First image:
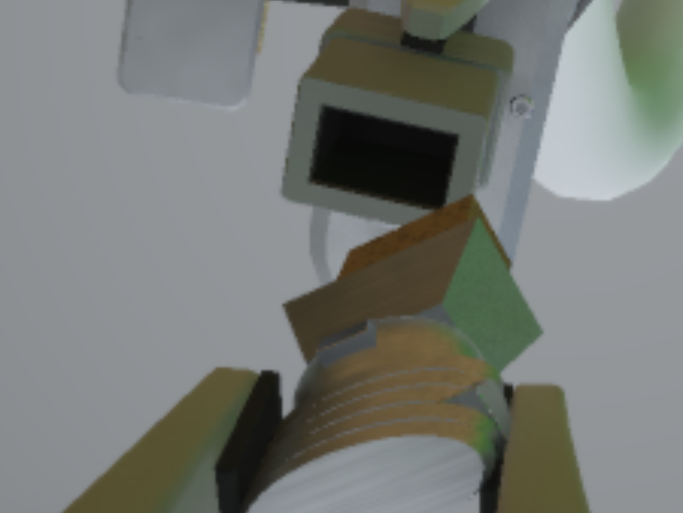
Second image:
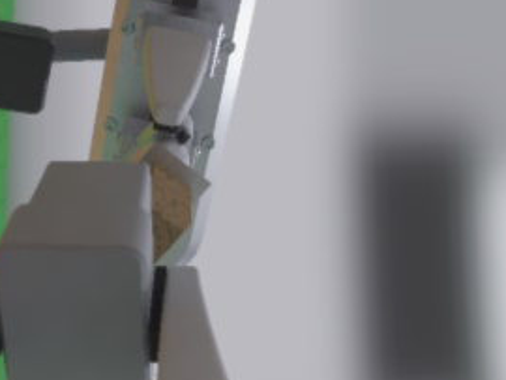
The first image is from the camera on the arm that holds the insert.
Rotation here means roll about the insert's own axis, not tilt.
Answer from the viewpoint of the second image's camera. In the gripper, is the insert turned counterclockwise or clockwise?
clockwise
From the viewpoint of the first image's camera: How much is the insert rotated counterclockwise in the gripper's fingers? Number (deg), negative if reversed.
28
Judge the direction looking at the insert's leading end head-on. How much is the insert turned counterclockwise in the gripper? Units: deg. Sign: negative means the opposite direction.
-28
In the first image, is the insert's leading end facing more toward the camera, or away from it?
away
